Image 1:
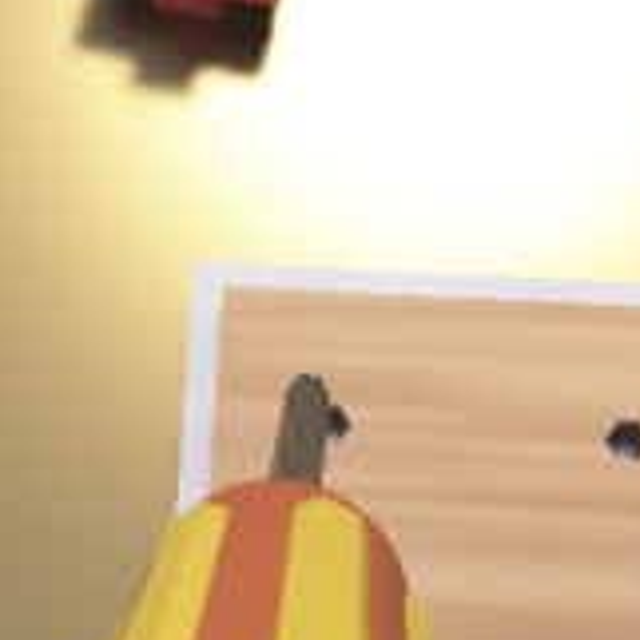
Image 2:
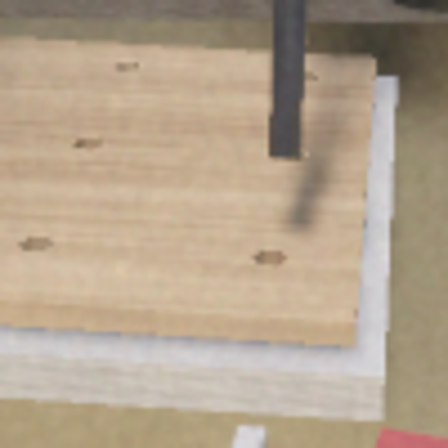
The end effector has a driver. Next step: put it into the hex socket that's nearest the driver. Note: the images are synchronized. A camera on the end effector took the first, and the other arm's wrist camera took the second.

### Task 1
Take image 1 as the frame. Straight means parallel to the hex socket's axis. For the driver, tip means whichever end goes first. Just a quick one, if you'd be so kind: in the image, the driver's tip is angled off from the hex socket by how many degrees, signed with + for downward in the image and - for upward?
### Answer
-21°
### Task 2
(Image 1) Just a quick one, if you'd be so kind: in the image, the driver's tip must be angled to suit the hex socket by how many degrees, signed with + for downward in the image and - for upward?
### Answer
+21°
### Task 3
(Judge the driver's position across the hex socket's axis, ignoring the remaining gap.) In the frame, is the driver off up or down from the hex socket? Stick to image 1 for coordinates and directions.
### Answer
up
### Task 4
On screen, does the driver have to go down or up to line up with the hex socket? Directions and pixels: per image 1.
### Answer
Down
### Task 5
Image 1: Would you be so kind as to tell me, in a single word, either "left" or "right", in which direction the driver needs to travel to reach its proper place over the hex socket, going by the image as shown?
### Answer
right
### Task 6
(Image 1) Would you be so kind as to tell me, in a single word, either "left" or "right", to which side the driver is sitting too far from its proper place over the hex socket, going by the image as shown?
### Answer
left
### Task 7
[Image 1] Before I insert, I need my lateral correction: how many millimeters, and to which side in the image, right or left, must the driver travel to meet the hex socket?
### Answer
2 mm, right
